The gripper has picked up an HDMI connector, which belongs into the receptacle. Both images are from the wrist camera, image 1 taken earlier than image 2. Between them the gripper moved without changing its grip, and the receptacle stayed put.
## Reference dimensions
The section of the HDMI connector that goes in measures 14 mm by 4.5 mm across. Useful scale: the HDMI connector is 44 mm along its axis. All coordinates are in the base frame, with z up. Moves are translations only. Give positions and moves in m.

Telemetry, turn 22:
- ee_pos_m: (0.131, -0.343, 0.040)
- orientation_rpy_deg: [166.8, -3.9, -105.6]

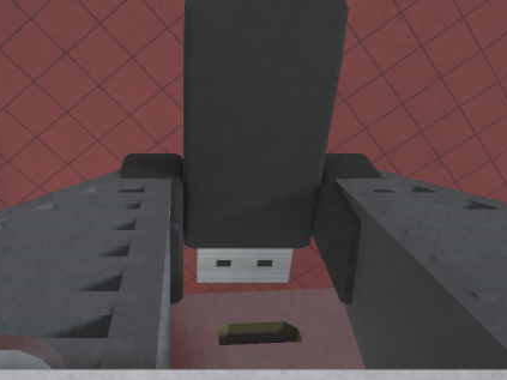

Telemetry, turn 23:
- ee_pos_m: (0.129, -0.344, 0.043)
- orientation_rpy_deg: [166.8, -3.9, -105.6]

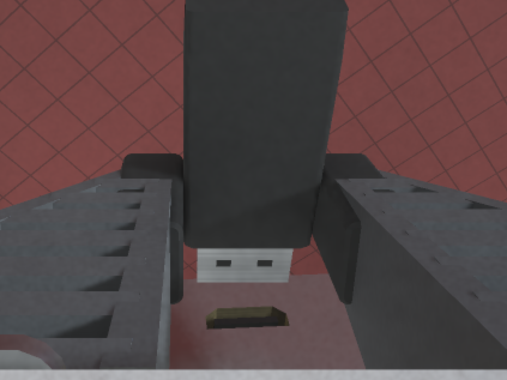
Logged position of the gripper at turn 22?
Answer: (0.131, -0.343, 0.040)
